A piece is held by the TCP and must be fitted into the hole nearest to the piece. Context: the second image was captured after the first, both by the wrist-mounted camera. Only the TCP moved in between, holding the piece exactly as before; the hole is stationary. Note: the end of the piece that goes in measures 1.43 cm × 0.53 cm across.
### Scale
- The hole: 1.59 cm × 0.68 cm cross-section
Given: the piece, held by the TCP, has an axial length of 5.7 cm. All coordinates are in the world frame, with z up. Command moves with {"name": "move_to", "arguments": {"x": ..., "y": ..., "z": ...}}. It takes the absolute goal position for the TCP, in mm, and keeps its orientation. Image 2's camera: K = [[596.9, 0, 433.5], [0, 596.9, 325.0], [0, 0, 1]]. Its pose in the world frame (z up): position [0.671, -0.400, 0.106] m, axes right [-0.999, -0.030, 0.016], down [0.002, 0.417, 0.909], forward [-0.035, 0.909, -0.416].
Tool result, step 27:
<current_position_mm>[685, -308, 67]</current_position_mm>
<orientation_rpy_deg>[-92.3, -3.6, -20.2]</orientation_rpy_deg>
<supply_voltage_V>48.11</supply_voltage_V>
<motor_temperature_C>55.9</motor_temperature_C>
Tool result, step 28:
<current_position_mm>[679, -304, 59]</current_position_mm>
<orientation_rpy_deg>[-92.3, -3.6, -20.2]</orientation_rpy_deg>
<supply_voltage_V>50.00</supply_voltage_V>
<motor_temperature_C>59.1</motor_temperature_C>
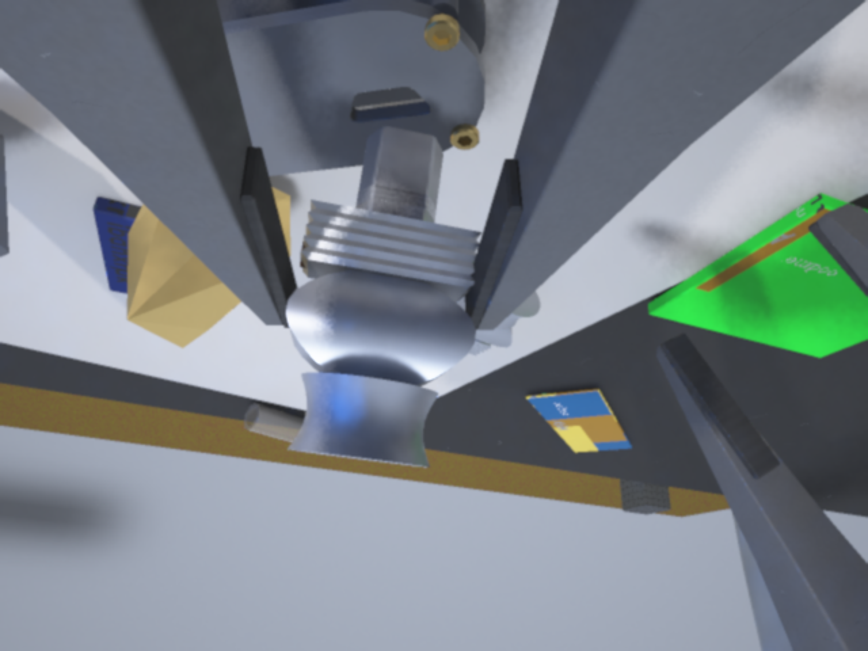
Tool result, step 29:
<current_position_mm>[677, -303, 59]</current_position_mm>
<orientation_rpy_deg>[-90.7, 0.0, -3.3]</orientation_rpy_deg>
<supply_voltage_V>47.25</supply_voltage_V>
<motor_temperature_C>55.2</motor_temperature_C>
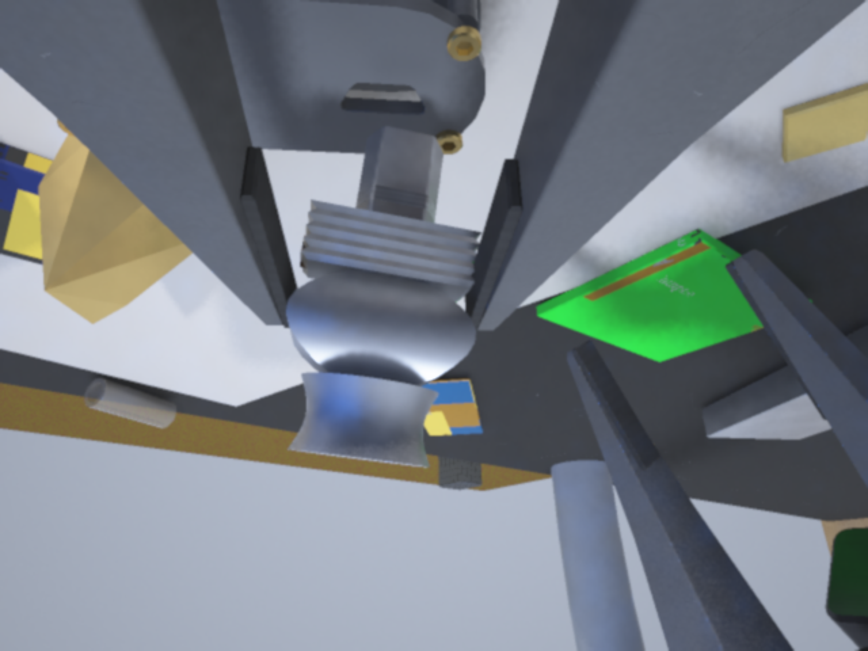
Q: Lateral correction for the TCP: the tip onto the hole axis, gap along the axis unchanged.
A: {"name": "move_to", "arguments": {"x": 682, "y": -303, "z": 59}}

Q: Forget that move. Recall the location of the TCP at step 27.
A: [685, -308, 67]

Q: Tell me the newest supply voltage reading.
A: 47.25 V
